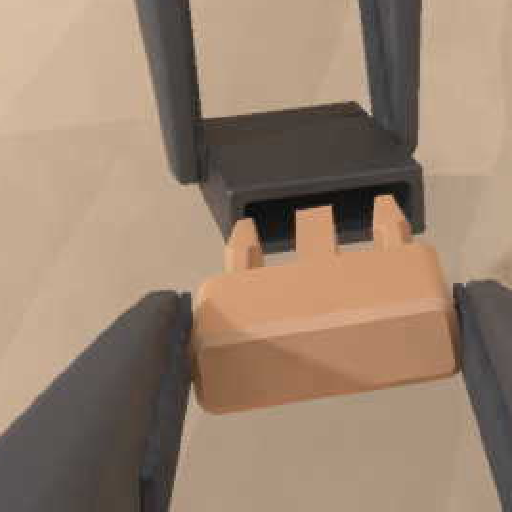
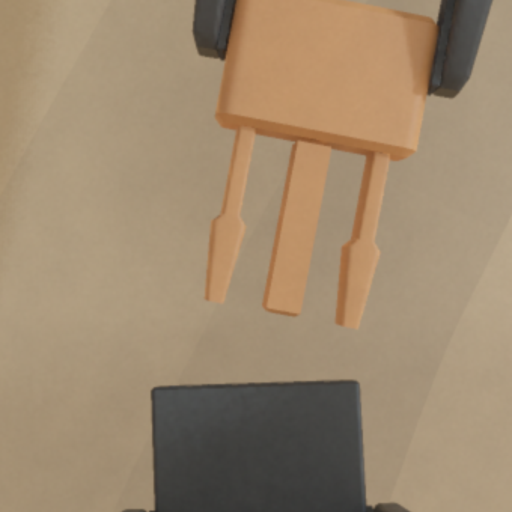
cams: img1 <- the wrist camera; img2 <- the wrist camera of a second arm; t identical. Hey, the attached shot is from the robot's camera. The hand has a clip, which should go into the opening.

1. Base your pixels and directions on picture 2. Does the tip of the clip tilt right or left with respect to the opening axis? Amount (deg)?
left, 13°

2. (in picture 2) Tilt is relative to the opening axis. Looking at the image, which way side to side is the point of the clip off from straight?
Left

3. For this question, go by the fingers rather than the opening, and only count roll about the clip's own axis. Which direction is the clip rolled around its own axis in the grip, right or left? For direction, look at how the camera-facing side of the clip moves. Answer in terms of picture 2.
right

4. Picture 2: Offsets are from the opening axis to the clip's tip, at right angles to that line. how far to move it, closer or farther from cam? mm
farther, 2 mm

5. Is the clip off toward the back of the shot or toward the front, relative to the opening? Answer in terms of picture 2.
Toward the front

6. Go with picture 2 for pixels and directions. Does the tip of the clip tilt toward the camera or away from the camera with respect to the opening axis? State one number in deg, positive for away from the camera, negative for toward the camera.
+4

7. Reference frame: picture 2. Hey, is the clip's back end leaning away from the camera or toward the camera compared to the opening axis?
toward

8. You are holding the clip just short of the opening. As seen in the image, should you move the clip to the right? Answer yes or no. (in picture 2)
No

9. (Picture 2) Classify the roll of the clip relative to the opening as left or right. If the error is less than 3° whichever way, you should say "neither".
right

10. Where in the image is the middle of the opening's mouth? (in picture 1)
(328, 212)

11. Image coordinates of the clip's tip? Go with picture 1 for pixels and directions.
(317, 227)

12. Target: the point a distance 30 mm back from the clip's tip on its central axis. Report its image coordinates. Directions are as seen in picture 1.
(322, 320)

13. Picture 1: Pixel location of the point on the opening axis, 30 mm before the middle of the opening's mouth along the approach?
(401, 312)

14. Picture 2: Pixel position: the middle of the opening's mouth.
(254, 383)

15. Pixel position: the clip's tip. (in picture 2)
(280, 313)

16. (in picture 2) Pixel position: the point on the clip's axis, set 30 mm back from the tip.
(323, 81)

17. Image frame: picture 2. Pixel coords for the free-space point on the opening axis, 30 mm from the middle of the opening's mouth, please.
(244, 151)

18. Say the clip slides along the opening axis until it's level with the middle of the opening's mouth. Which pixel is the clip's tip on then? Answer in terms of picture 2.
(283, 382)

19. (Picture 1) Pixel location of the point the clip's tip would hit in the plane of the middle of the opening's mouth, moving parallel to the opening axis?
(300, 202)

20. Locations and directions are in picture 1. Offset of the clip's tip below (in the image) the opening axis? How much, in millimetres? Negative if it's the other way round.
-2

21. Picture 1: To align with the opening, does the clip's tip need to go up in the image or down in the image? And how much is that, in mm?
down, 2 mm
